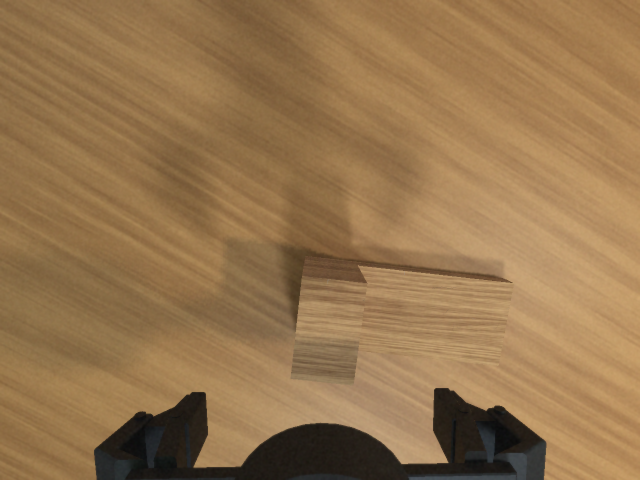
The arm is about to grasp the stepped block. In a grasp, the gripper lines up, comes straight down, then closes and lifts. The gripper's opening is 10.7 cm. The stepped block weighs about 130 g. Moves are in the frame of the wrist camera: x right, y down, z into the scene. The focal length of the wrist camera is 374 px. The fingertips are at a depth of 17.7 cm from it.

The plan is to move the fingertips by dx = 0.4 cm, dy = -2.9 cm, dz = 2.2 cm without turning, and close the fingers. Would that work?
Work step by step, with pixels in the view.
Open fingertips: [226, 340] and [427, 337]
Their height above the table: 6.7 cm
Way in: clear.
Between the pads: nothing. They close 0.5 cm short of it.
Answer: No

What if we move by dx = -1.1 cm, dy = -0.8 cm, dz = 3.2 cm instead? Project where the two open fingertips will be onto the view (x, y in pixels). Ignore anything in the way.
[205, 373] and [396, 370]

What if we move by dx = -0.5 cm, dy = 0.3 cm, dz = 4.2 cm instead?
[220, 386] and [403, 383]
